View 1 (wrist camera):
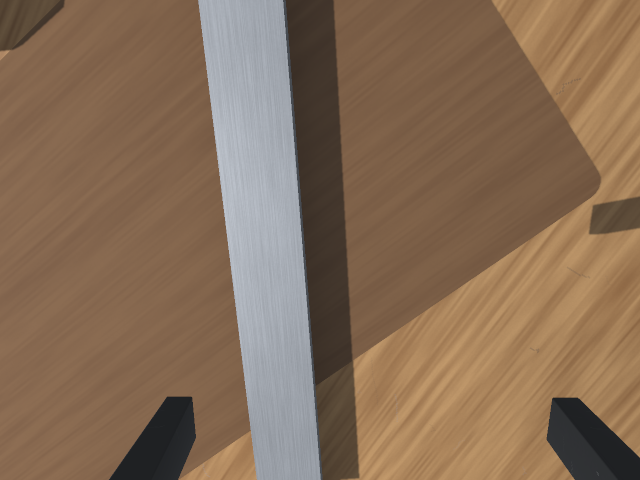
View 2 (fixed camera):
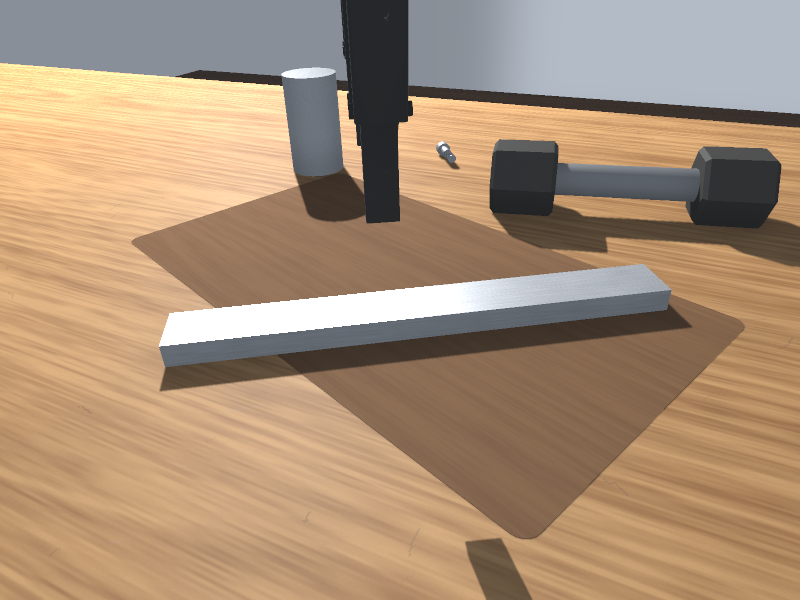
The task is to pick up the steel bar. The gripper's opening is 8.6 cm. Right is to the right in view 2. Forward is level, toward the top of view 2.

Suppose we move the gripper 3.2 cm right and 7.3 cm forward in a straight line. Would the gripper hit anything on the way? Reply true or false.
false
